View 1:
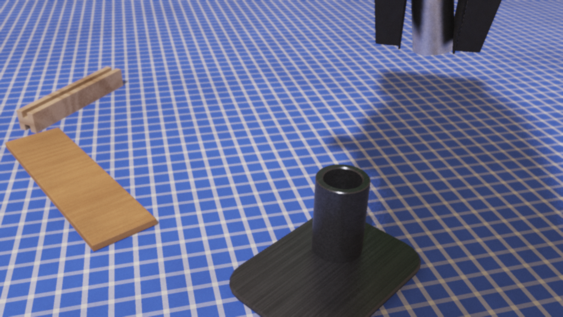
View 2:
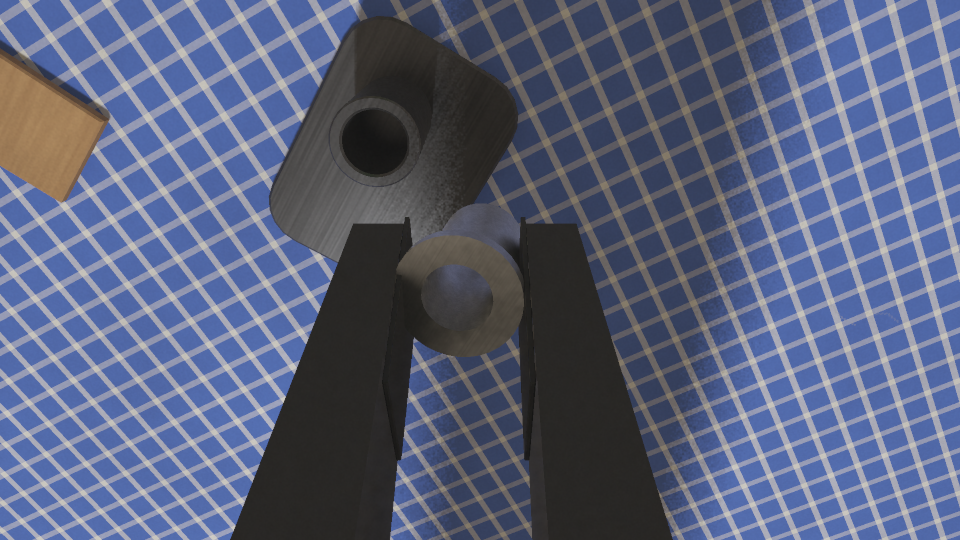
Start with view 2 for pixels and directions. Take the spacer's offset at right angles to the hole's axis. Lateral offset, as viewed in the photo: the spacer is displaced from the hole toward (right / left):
Right

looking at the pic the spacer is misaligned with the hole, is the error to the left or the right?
to the right

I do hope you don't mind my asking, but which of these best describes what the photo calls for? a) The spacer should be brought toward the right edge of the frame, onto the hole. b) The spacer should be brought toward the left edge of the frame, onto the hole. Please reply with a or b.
b

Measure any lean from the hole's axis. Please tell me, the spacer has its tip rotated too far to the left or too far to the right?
Too far to the right.

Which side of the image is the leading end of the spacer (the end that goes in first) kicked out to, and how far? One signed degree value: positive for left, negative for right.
-10°

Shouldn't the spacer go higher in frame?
Yes

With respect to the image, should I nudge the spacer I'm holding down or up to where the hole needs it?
up
